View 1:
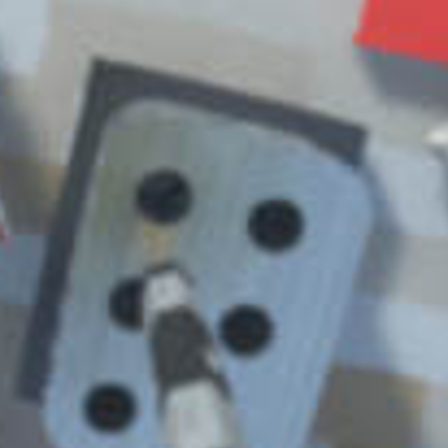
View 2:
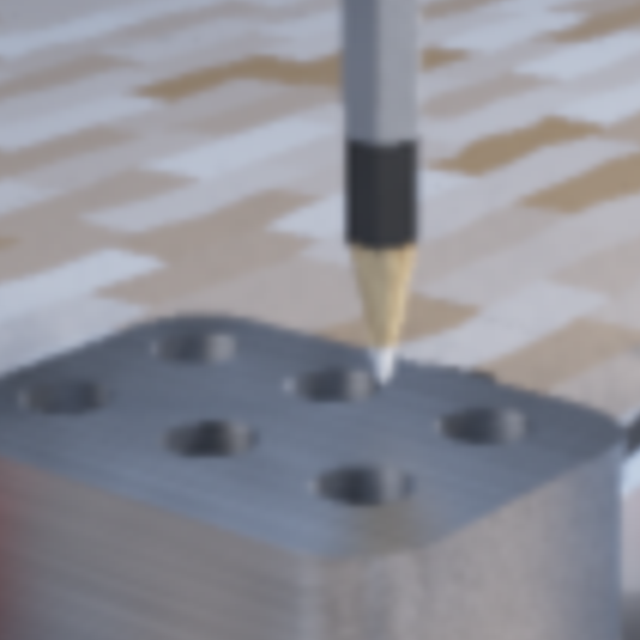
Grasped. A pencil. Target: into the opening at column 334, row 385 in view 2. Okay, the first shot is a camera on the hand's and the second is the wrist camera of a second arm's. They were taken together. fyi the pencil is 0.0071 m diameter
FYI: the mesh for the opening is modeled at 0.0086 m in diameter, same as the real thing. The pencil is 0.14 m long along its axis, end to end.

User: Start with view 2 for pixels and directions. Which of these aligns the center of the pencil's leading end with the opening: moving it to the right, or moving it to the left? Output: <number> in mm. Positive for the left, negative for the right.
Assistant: 4.3
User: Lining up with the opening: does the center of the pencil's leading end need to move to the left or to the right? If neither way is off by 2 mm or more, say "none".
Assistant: Left
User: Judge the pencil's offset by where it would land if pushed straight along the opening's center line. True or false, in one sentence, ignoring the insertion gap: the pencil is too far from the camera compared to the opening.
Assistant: False, it is not too far from the camera.
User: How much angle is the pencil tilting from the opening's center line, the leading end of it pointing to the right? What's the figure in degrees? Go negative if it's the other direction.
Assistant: 0
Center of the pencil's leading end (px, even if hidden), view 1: (161, 266)
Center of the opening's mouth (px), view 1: (136, 305)
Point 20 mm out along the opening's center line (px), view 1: (140, 337)
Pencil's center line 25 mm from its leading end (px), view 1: (170, 303)
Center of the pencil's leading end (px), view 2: (382, 380)
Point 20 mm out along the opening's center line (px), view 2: (332, 167)
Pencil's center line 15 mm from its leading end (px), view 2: (382, 213)
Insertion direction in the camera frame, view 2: [-0.01, 0.95, 0.30]
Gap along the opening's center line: 2.6 mm
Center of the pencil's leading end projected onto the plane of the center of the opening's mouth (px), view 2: (382, 408)
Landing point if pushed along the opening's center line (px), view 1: (161, 263)
